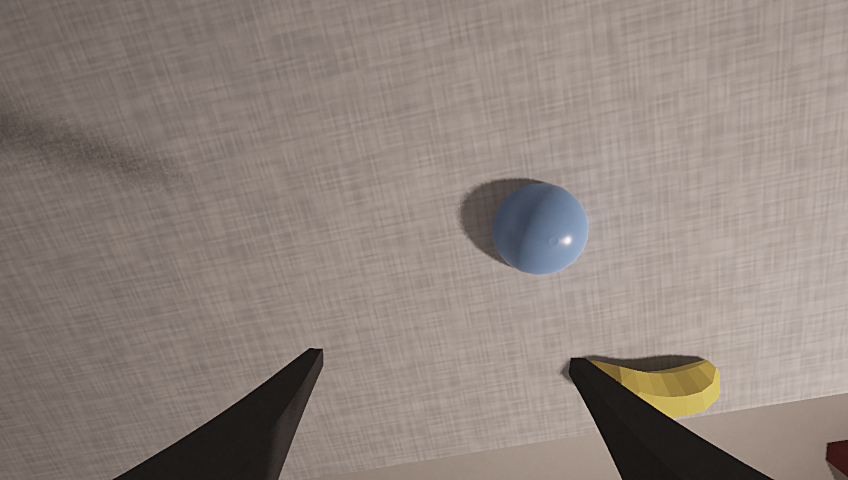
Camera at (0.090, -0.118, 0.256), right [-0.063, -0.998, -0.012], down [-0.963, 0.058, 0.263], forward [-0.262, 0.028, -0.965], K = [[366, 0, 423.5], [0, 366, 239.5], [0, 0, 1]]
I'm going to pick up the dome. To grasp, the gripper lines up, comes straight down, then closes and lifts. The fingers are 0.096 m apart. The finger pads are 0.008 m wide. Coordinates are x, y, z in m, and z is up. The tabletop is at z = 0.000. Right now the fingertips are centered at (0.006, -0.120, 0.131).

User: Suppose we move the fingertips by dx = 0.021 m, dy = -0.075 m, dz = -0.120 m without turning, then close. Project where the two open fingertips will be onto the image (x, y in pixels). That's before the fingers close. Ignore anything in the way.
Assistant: (475, 224) and (615, 229)

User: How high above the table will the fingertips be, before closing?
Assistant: 0.010 m

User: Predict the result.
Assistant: It's held firmly, and lifts cleanly.
